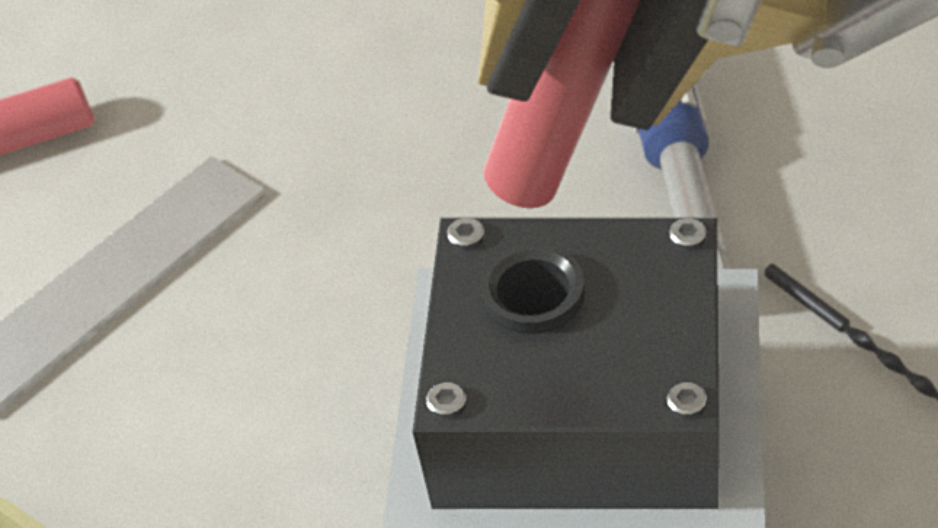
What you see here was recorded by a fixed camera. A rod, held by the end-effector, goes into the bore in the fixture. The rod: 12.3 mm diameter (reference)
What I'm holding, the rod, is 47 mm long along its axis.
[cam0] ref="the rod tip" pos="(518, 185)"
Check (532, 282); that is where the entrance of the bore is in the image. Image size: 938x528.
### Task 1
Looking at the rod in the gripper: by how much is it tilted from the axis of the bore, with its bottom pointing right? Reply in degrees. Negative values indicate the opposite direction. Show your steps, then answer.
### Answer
Bottom at (518, 185)
30 mm back along its center line: (572, 51)
If it were straight, that would be at (500, 45)
The difference has a component of 71.0 px right
At about 6.73 px/mm, that's 71.0 / 6.73 = 10.5 mm
Its rear end leans asin(10.5 / 30) = 20° that way, so its bottom points left
=> -20
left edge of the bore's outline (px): (496, 286)
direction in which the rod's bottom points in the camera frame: [-0.36, 0.58, 0.73]
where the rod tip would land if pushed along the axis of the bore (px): (532, 293)
